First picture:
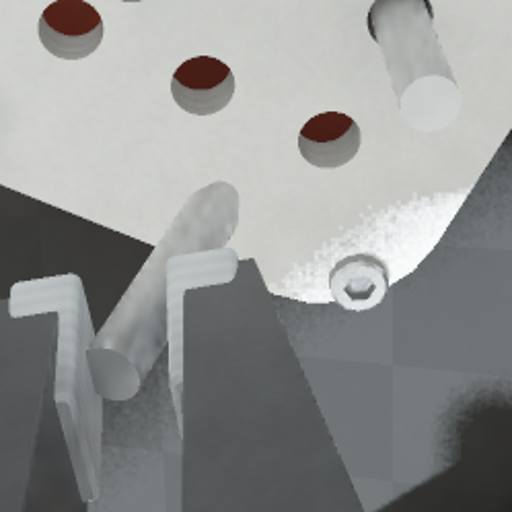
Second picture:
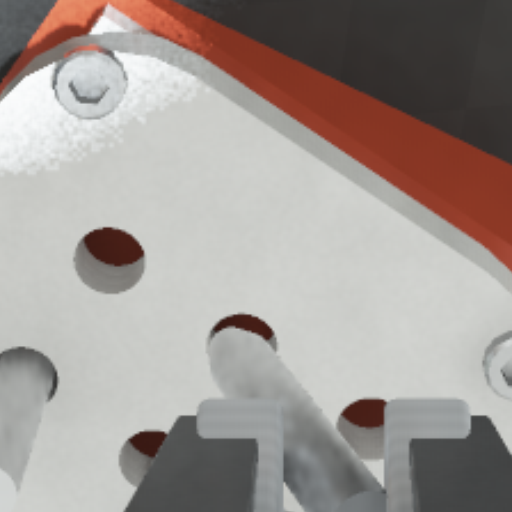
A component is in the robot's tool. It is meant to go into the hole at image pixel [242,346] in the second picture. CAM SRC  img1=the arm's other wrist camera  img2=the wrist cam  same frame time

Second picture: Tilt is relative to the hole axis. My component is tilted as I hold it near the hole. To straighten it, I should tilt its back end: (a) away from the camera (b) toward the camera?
a
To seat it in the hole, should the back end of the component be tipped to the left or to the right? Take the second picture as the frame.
left
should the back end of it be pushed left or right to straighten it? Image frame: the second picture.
left
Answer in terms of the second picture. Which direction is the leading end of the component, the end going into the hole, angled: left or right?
left
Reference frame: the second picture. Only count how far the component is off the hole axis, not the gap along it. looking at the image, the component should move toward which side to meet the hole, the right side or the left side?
the right side
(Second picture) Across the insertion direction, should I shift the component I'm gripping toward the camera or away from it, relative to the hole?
I should shift it away from the camera.
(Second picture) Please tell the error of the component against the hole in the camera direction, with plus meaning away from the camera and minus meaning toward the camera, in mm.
-6.1 mm
